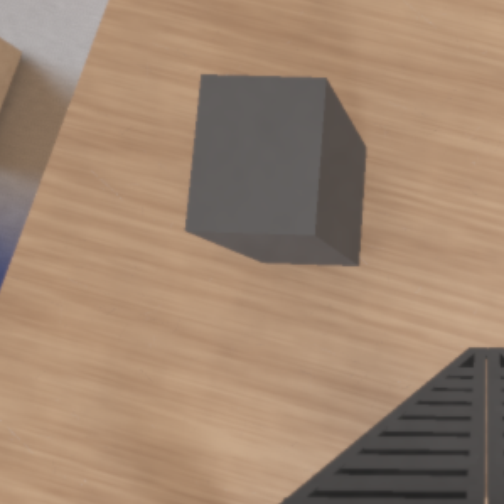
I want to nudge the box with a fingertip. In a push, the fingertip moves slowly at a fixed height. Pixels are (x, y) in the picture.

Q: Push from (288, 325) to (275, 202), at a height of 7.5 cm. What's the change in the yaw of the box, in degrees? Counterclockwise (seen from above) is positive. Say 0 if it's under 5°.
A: 0
